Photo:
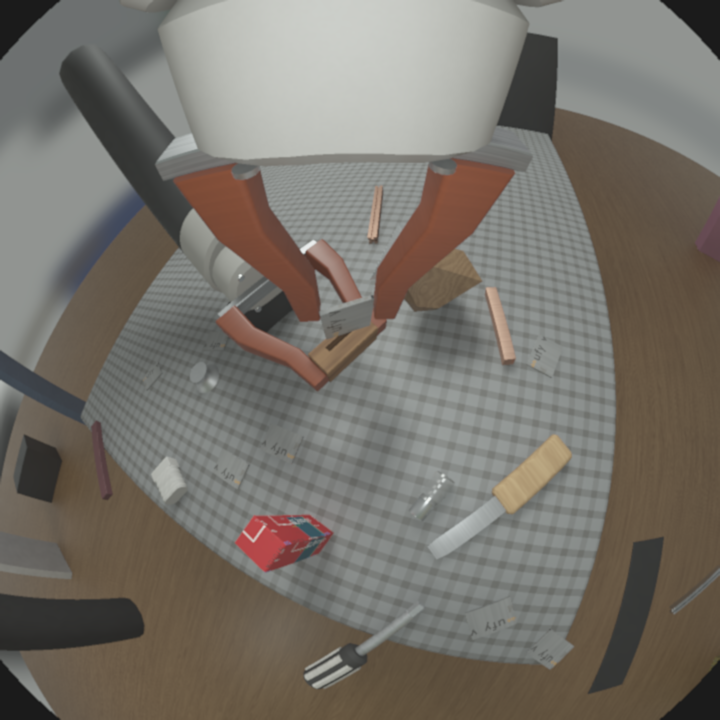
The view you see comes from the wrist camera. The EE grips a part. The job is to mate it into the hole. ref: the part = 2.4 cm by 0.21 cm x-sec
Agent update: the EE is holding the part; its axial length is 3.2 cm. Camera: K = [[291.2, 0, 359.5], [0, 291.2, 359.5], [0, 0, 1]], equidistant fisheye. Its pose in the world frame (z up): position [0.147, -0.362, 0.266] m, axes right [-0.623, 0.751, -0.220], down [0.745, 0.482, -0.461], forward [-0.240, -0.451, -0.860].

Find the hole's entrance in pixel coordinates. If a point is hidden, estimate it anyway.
(343, 334)

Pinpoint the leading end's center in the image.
(347, 330)

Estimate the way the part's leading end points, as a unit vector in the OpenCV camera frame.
[-0.03, 0.25, 0.97]

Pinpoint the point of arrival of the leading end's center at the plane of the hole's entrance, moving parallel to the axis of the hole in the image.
(348, 339)

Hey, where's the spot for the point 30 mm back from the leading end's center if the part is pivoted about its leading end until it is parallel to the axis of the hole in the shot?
(345, 299)

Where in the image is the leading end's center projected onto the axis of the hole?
(343, 325)

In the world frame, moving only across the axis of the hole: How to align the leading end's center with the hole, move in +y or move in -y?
-y

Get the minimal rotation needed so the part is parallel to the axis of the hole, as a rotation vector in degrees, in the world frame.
[5, -4, 1]

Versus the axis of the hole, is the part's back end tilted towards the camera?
yes

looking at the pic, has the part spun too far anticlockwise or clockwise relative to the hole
clockwise

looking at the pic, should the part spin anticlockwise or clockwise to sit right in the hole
anticlockwise

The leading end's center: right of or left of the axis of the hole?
right

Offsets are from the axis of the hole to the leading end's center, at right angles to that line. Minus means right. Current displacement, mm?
-2.1 mm

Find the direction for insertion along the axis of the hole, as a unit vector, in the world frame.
[0.05, -0.25, -0.97]

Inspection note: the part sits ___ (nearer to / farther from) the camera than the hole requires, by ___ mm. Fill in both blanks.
Nearer to, 3.1 mm

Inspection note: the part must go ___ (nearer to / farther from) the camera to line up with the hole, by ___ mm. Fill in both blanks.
Farther from, 3.1 mm

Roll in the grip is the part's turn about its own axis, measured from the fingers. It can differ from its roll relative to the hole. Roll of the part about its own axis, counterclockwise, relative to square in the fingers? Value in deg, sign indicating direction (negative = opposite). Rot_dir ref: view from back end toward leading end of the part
17.3
